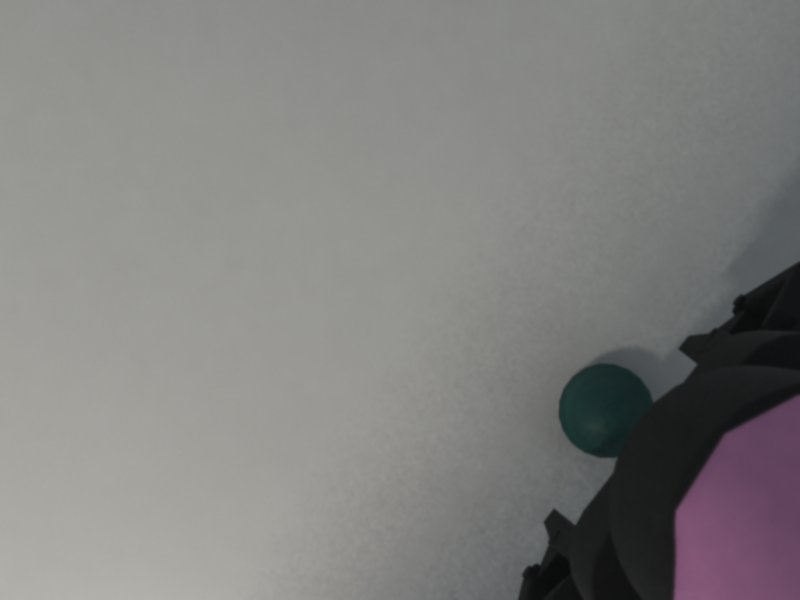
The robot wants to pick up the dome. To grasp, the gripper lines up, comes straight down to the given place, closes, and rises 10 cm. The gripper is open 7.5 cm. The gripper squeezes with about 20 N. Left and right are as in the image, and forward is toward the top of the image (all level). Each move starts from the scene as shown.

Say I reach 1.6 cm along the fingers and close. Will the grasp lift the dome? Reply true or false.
false

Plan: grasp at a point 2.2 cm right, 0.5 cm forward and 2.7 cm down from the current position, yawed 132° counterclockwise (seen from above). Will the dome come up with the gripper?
No

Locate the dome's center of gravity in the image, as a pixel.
(609, 412)
